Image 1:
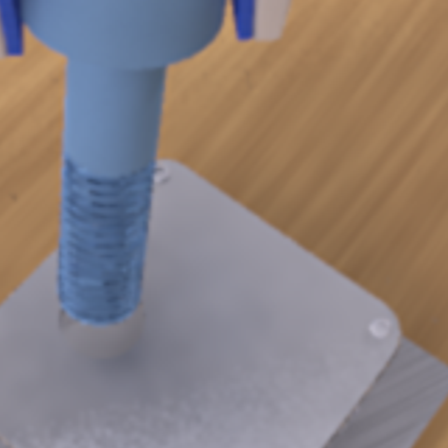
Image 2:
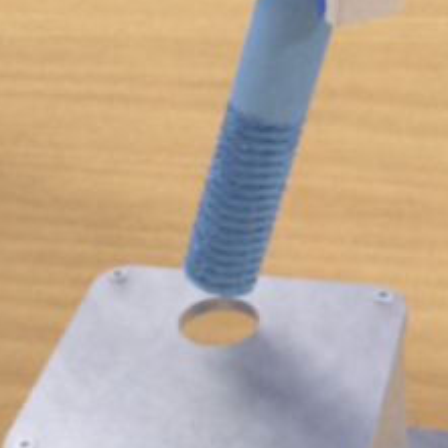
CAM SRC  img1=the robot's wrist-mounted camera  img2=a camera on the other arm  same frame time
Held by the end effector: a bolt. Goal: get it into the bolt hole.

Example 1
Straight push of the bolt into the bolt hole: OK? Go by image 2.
Not yet. Tilt the bolt's top 19° left, pivoting on its tip. Shift the bolt 1.0 mm left. Then push it straight in.

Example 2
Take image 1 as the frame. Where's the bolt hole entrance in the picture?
x=102, y=318

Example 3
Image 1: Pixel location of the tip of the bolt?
x=98, y=295

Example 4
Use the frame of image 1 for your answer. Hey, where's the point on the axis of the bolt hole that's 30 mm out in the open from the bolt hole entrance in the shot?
x=91, y=263

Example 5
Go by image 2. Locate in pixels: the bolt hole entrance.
x=218, y=321

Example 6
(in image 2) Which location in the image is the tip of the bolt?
x=218, y=277

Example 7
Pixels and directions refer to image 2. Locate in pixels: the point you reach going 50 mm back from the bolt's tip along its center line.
x=280, y=60

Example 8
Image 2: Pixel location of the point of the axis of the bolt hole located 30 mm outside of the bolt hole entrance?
x=205, y=198

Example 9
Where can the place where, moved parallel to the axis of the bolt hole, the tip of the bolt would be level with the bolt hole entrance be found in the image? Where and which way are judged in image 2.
x=223, y=319

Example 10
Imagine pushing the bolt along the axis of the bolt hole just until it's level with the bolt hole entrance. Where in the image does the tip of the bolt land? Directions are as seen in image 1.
x=102, y=313
